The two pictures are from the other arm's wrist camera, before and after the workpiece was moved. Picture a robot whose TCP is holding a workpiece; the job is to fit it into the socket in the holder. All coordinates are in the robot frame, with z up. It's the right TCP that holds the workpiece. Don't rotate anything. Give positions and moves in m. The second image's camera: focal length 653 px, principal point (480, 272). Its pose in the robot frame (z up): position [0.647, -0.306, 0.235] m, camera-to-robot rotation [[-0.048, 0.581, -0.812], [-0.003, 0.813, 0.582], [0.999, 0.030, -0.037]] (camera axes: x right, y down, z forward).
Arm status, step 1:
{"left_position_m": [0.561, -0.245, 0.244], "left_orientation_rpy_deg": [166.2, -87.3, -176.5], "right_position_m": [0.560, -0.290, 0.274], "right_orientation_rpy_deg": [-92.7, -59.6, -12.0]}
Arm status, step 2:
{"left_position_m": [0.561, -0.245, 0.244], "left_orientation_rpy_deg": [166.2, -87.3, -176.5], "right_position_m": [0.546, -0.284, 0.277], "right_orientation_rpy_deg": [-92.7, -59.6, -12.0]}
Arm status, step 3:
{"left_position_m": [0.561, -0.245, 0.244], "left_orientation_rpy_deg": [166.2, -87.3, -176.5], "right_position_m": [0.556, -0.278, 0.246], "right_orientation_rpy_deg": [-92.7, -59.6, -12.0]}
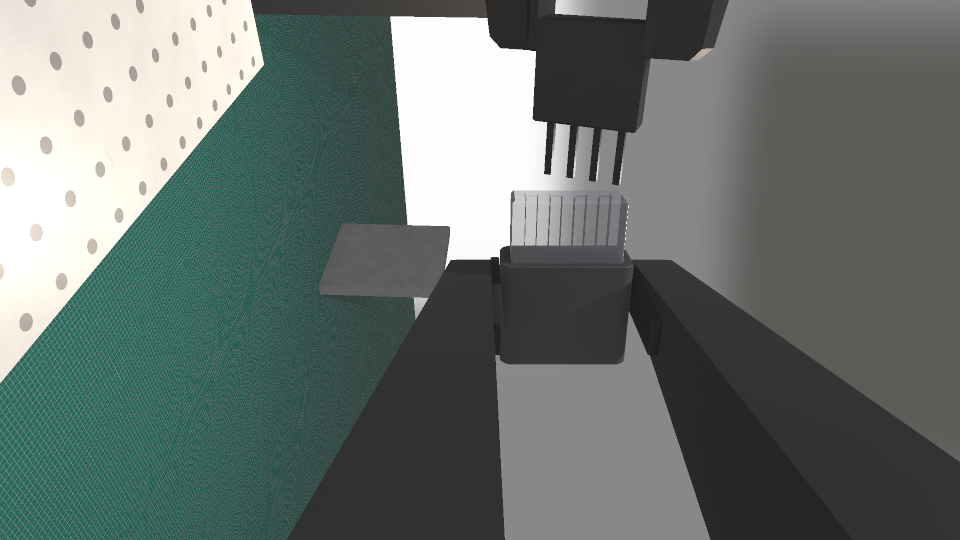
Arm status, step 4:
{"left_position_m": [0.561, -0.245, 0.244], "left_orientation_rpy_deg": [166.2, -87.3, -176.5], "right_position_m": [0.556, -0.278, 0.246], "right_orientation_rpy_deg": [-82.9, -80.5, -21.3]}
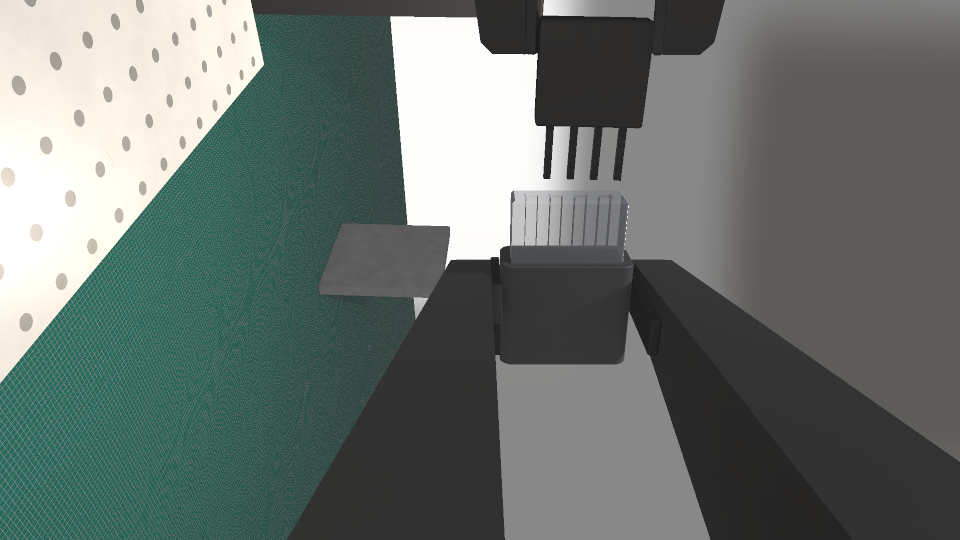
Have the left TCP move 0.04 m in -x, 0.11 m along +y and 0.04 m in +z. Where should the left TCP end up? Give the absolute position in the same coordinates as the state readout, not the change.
[0.521, -0.135, 0.284]
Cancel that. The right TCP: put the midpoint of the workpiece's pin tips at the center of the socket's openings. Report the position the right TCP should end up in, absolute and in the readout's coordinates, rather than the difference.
[0.562, -0.278, 0.244]
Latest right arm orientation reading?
[-82.9, -80.5, -21.3]
